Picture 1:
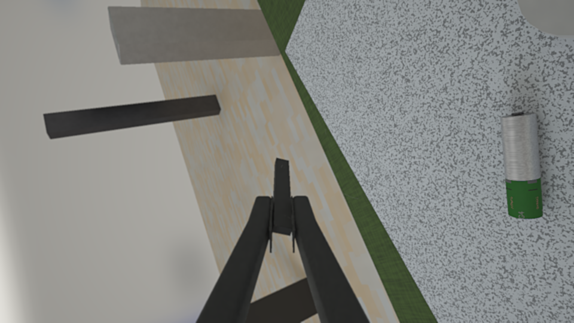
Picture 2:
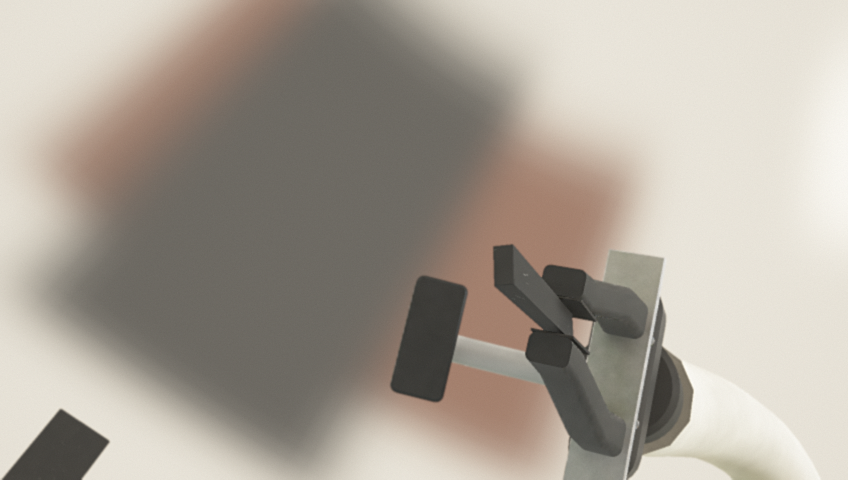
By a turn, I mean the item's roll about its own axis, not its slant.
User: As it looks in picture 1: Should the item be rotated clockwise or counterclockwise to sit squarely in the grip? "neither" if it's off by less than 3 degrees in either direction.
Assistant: Counterclockwise

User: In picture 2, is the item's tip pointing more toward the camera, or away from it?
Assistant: Toward
